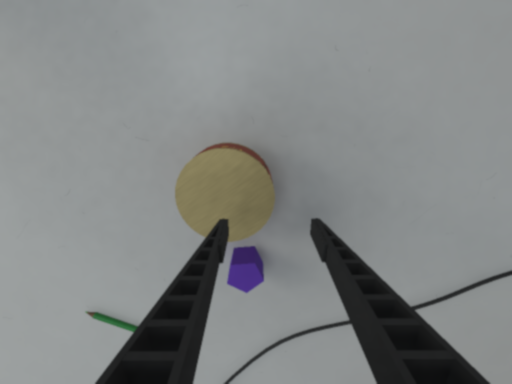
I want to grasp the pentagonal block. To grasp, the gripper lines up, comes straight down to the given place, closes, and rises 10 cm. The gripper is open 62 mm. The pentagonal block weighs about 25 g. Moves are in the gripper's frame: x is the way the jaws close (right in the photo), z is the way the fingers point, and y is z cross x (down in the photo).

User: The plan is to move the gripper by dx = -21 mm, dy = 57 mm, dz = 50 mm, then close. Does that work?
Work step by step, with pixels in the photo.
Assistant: Open fingertips: (216, 252) and (276, 252)
Their height above the table: 12 mm
Way in: clear.
The fingers overlap it by 18 mm from their tips.
Width at the pads: 26 mm
Once gripped, the pads press on it about 20° from head-on.
Weight: about 25 g
Center of mass: (245, 267), 15 mm horizontally from the middle of where it's gripped
The pads can hold that.
Answer: Yes

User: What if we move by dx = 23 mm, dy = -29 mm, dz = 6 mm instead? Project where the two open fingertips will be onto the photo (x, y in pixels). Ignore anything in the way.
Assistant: (259, 188) and (343, 187)

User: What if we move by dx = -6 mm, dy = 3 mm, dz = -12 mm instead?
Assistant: (218, 239) and (305, 238)
